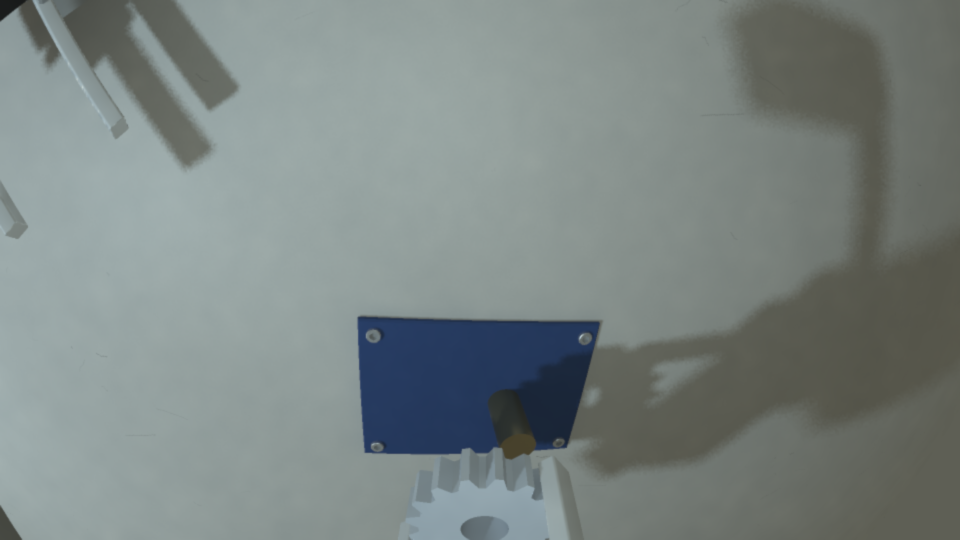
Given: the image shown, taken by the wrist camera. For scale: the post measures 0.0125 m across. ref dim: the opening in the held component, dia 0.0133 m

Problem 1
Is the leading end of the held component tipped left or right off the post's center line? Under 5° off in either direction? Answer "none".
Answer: Right
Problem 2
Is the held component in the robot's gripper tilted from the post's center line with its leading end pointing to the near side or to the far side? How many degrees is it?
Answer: Far side, 4°
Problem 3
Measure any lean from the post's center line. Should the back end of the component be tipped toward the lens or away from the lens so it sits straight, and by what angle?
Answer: Away from the lens, 4°
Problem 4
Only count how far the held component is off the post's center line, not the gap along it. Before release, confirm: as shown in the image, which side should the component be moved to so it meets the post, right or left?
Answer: Right
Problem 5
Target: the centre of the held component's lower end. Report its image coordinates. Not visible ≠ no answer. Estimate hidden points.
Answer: (484, 498)
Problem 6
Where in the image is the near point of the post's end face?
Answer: (515, 434)
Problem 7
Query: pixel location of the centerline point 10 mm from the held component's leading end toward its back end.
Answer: (484, 524)
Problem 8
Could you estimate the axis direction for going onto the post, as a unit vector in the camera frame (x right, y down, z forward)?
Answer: [-0.15, -0.34, 0.93]
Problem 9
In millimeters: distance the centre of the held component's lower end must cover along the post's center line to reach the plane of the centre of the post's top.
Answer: 20 mm
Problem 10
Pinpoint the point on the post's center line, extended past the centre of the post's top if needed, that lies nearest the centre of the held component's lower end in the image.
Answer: (532, 492)
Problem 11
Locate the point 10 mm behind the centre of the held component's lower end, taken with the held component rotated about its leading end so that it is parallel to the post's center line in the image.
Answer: (489, 524)
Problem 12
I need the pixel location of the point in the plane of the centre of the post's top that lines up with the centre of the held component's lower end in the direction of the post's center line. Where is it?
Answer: (474, 452)
